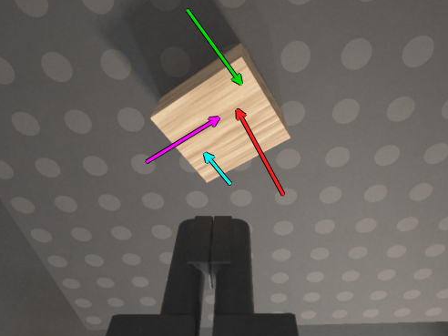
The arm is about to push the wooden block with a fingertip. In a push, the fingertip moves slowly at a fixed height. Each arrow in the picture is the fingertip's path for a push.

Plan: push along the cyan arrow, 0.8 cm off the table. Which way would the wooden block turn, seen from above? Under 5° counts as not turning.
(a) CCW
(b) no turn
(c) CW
c
